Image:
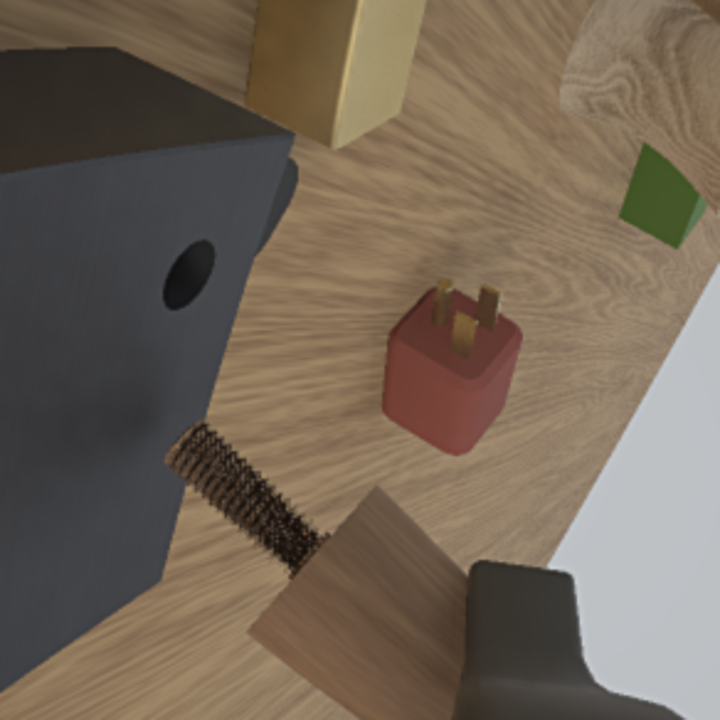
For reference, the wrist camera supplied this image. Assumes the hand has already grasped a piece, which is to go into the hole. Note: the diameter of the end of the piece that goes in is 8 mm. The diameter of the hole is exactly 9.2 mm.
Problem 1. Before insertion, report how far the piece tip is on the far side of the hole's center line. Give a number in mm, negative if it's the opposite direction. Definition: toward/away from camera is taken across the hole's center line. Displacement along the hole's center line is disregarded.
14
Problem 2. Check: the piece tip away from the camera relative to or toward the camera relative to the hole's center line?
Away
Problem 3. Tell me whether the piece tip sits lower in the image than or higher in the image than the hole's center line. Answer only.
Lower
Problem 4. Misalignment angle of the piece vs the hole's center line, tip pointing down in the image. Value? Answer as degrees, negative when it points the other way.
-10
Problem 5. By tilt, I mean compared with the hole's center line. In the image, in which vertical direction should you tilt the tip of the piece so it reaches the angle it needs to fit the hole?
Down
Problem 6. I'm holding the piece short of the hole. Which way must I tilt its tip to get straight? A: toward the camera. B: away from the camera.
B
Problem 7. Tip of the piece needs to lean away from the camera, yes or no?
Yes
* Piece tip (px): (182, 440)
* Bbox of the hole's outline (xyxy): [162, 239, 215, 310]
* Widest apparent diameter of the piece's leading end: 60 px
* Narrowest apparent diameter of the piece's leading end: 10 px
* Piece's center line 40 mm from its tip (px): (416, 650)
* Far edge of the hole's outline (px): (204, 287)
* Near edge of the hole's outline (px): (174, 262)
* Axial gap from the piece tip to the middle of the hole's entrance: 4 mm
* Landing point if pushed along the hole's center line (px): (160, 425)
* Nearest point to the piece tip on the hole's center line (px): (214, 290)
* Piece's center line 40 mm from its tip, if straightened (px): (445, 612)
